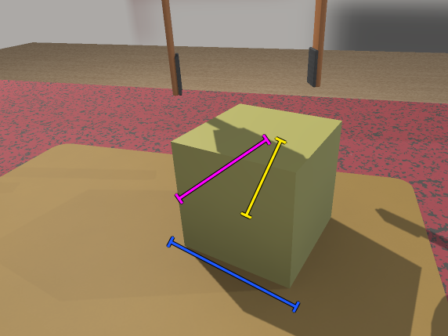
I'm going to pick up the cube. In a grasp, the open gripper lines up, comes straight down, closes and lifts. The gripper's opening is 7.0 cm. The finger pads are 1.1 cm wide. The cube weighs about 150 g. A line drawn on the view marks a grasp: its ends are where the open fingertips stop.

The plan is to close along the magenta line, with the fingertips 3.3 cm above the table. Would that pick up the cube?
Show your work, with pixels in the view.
Open fingertips: (179, 198) and (266, 139)
Way in: clear.
The fingers overlap it by 2.2 cm from their tips.
Width at the pads: 5.4 cm
Once gripped, the pads press on it head-on.
Weight: about 150 g
Center of mass: (261, 184), 1.8 cm horizontally from the middle of where it's gripped
The pads can hold that.
Answer: Yes.
